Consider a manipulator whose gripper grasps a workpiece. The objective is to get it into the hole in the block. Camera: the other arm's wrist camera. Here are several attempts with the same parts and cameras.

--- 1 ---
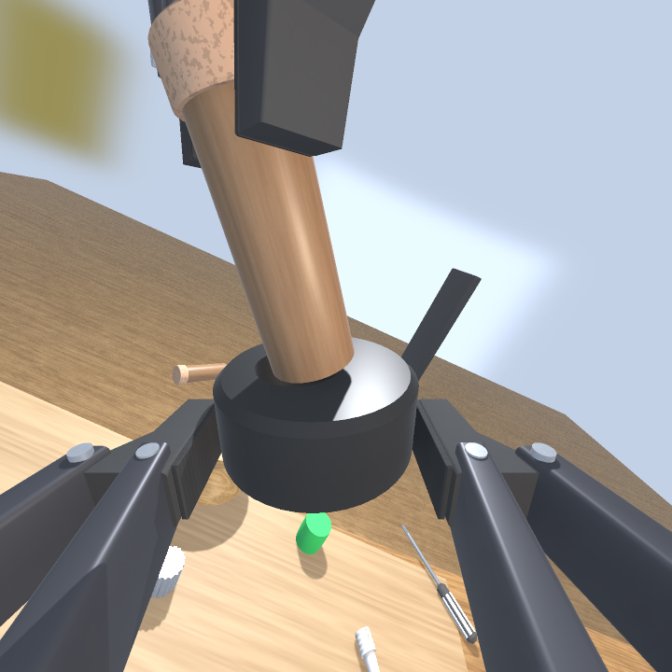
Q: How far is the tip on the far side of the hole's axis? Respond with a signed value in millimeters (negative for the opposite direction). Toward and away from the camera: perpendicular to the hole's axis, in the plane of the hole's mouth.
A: -2.2

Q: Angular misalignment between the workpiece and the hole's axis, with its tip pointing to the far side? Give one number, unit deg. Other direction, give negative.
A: 4

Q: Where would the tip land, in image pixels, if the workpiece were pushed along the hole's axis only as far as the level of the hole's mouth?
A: (313, 367)

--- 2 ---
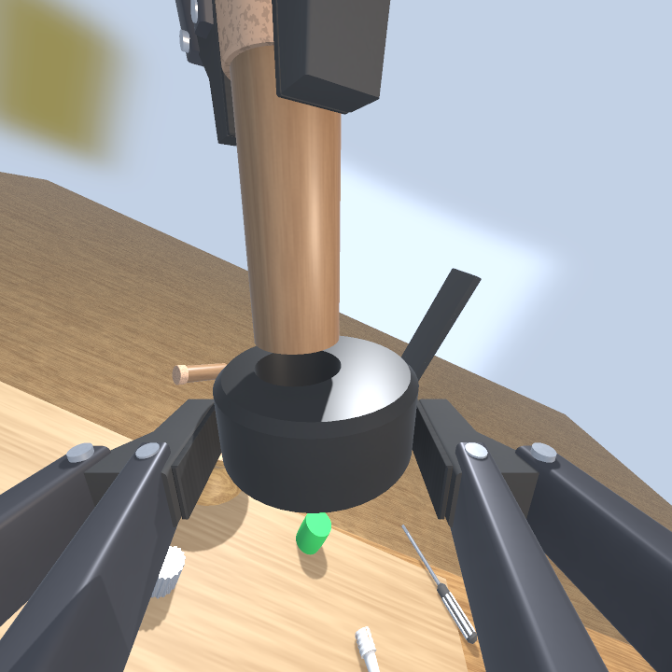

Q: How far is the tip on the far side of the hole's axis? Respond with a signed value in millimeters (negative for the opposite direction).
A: 0.0

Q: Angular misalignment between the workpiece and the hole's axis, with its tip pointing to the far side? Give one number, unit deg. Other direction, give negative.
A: 0

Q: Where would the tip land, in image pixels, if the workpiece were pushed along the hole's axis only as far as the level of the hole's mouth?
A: (298, 364)

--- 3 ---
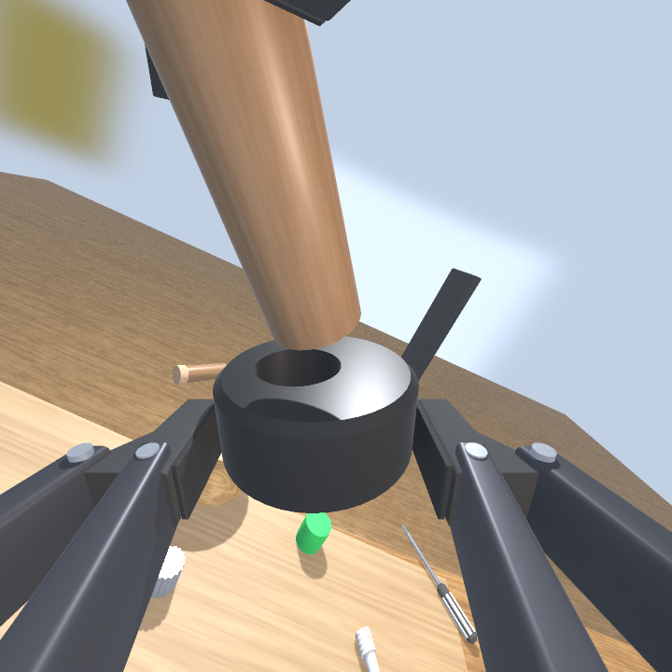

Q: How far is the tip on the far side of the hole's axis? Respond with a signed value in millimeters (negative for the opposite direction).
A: -6.0

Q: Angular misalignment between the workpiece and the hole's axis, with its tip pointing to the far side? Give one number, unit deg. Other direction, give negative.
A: 17

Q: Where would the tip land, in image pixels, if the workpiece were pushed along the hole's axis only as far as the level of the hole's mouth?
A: (316, 373)

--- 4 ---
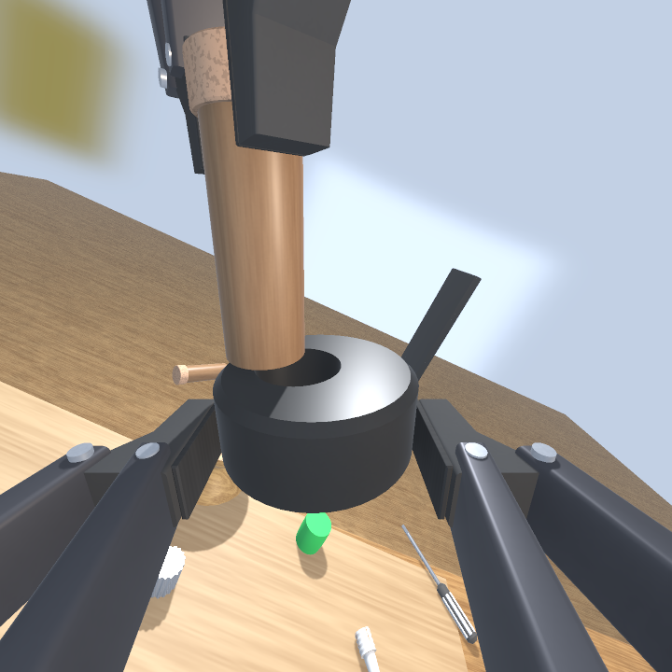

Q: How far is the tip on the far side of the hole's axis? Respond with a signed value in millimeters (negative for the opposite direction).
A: 8.0

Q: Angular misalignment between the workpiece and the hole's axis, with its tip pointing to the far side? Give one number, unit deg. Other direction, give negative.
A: 3

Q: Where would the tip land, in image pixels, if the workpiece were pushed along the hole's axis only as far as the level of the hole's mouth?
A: (266, 356)

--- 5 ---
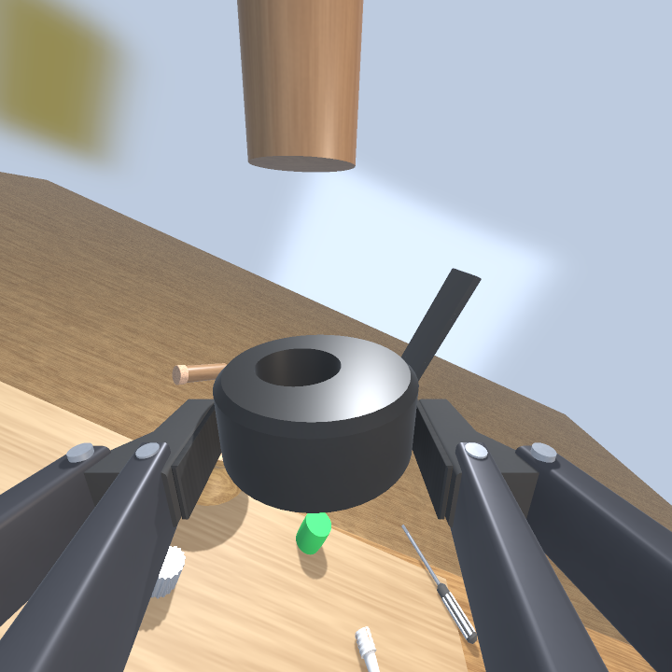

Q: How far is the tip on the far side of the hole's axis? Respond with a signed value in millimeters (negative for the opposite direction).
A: -4.2

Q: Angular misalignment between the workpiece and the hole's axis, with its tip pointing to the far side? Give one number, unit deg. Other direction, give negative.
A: 3

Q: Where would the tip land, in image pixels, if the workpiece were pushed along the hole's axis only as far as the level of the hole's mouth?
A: (308, 370)

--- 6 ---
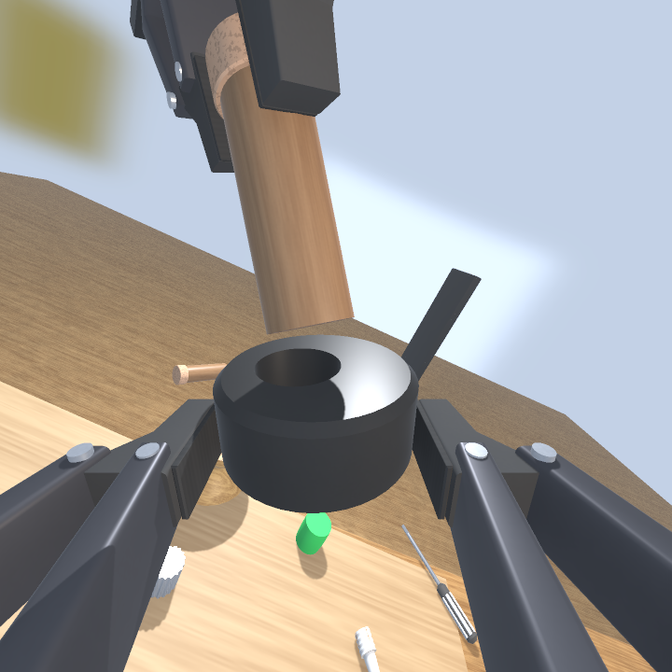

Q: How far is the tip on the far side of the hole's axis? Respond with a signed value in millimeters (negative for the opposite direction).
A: -3.6

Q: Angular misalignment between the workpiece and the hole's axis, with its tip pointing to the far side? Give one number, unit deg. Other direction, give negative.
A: -19

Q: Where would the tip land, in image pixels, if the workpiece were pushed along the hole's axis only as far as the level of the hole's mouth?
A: (312, 369)
